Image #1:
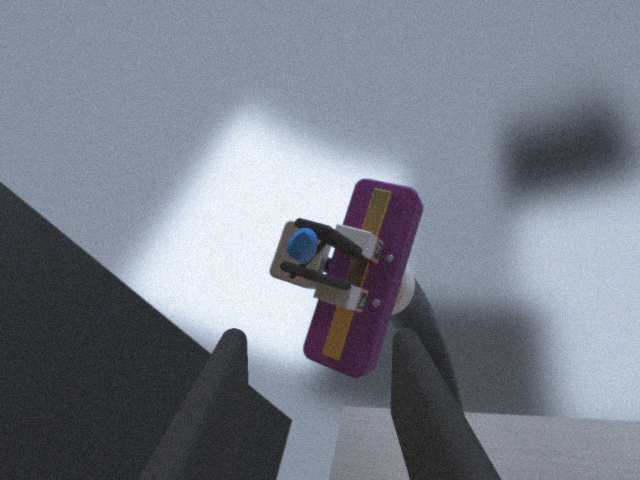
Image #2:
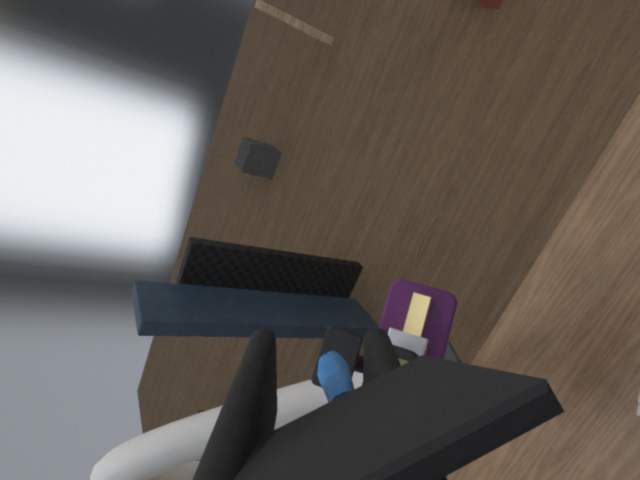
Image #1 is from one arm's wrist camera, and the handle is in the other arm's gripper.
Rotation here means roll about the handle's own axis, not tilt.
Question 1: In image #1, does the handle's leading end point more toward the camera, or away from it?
toward

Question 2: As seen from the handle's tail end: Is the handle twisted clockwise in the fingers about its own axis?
no

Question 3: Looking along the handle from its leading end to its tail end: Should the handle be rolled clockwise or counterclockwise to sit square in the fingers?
counterclockwise
